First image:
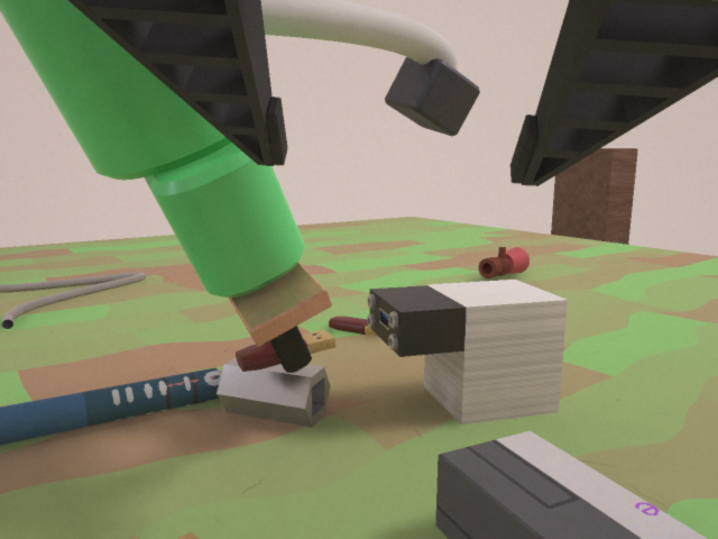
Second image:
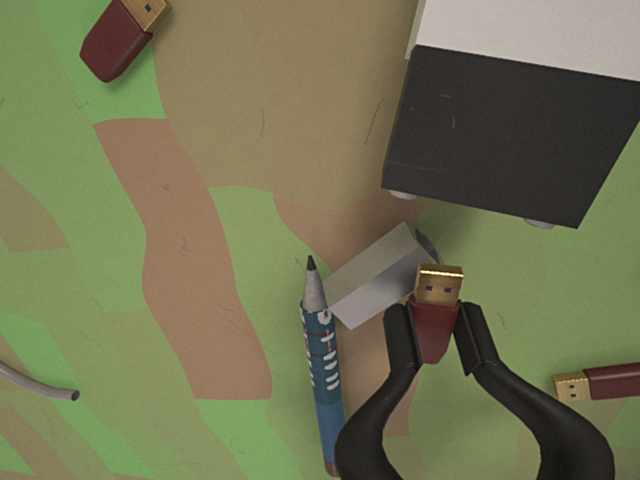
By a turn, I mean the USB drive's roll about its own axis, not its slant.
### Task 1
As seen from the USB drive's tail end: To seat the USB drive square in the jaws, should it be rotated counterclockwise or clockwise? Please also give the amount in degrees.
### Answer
clockwise, 11.9°
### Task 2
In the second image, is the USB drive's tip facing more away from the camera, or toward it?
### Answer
toward
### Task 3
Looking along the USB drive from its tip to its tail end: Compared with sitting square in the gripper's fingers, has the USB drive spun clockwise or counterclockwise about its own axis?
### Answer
clockwise
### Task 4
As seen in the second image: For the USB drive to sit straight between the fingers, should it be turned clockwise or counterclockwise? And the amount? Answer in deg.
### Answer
counterclockwise, 11.9°
